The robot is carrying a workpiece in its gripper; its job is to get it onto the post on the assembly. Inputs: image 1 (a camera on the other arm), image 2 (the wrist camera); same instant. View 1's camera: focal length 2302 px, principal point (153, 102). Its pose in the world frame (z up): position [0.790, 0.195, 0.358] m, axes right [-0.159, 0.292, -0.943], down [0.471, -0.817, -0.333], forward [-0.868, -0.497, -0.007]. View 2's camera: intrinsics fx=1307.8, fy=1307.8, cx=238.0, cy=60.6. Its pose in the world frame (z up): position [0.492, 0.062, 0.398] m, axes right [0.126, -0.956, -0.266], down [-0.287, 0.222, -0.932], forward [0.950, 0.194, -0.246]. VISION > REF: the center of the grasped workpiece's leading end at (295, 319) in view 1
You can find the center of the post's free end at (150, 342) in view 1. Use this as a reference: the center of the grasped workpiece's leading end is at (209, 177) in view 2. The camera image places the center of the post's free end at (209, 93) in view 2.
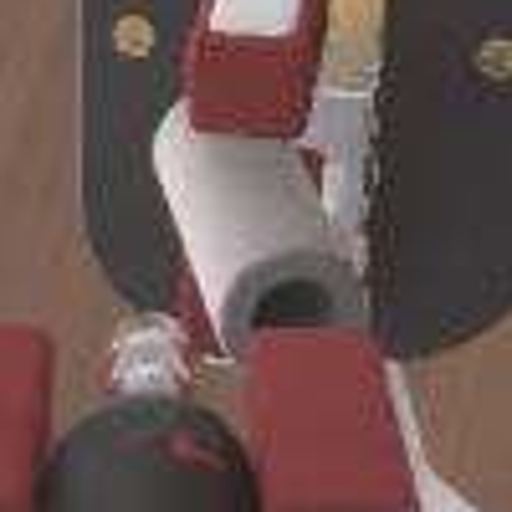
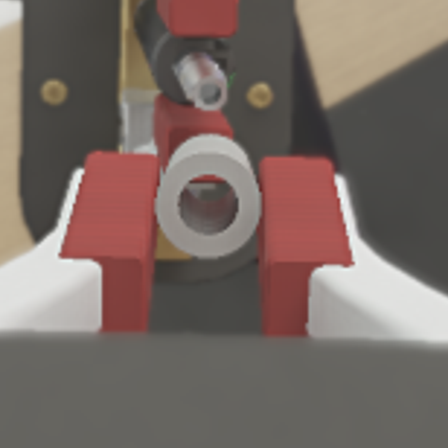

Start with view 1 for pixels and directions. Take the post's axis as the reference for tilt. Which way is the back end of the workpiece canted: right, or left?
It's canted left.

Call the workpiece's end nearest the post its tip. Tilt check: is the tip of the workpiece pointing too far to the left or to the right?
right

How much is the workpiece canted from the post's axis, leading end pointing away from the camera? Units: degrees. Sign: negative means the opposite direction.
7.0

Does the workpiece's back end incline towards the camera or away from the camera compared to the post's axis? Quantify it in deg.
Towards, 7.0°
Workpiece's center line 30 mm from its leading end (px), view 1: (226, 162)
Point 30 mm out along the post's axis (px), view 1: (151, 215)
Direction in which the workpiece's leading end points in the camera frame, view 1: [0.14, 0.35, -0.93]
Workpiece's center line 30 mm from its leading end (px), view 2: (208, 201)
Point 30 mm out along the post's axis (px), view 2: (237, 138)
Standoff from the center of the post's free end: 4.5 mm
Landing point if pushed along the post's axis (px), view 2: (205, 169)
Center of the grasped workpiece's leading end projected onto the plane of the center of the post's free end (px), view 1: (299, 341)
